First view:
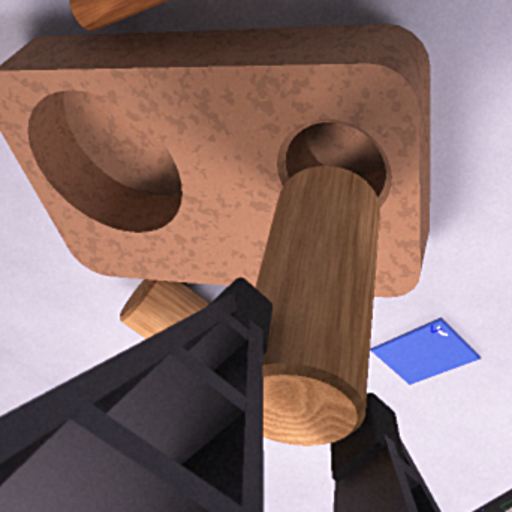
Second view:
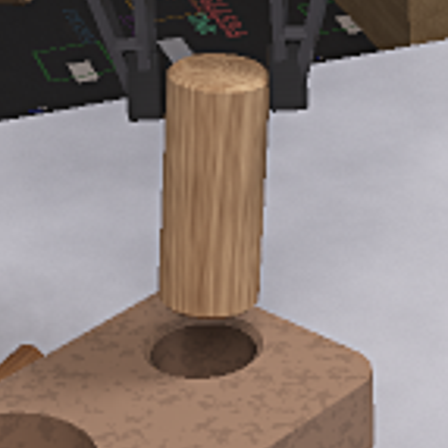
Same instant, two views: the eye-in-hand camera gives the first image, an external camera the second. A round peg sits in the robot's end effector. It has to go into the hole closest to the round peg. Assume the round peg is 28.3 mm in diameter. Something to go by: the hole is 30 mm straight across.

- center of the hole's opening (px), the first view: (333, 174)
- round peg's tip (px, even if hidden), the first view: (329, 208)
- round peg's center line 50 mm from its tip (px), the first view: (306, 344)
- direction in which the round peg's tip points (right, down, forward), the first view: [0.10, -0.77, 0.63]
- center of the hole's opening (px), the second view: (203, 345)
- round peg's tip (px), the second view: (208, 299)
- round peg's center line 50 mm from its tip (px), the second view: (216, 132)
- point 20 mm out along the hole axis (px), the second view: (199, 283)
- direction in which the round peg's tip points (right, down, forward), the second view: [-0.06, 0.96, 0.28]
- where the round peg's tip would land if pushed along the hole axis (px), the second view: (210, 344)
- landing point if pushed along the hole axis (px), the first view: (340, 178)
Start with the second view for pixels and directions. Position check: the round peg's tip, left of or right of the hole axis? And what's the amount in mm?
right, 2 mm
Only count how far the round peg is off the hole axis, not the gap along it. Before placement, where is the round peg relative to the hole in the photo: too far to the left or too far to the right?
It's too far to the right.
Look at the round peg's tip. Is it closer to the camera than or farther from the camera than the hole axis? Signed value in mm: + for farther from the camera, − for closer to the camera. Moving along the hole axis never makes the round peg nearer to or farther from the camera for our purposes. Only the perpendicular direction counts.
+1
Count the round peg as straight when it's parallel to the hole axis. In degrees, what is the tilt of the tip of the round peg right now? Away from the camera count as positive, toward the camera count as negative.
-5°
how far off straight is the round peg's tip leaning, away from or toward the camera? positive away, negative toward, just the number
-5°
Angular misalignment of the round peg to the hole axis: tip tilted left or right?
left
